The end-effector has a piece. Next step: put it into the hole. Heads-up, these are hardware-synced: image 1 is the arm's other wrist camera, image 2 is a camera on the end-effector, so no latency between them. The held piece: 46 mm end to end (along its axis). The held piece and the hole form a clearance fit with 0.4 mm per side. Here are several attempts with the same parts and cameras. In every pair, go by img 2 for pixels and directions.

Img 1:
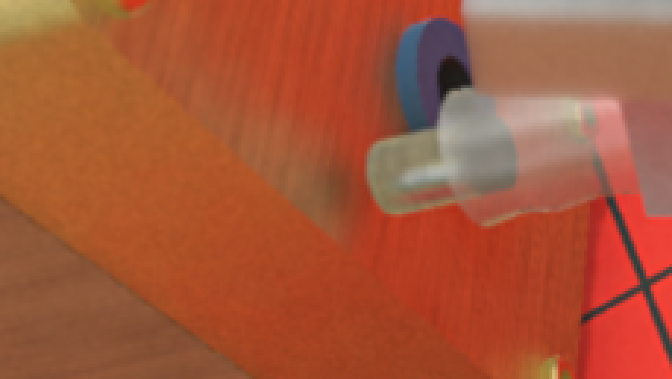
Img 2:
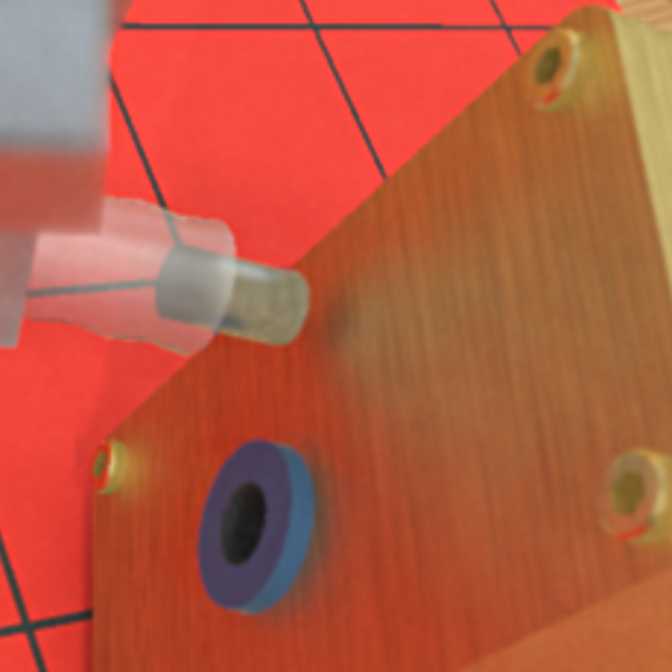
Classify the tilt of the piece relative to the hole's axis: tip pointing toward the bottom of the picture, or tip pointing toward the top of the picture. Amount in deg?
up, 2°
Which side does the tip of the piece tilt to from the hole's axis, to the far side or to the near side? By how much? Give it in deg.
near side, 1°
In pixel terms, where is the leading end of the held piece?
(289, 309)
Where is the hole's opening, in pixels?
(242, 523)
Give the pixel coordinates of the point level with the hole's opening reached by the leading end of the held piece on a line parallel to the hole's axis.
(293, 310)

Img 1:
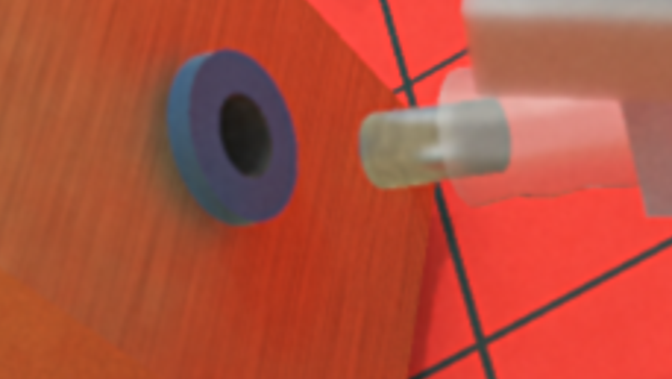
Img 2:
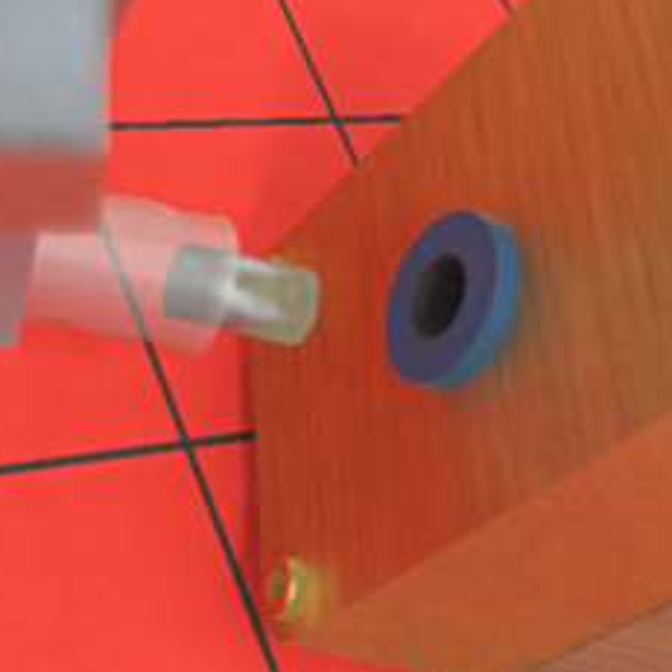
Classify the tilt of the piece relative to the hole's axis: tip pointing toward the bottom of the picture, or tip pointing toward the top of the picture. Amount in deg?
up, 3°
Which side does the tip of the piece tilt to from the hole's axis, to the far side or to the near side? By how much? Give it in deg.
near side, 5°
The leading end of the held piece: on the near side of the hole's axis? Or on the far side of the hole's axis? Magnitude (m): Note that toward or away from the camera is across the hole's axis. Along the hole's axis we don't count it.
far side, 0.0052 m
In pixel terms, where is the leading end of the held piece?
(301, 307)
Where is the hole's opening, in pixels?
(437, 296)
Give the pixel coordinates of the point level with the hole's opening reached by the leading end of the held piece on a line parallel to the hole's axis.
(393, 334)
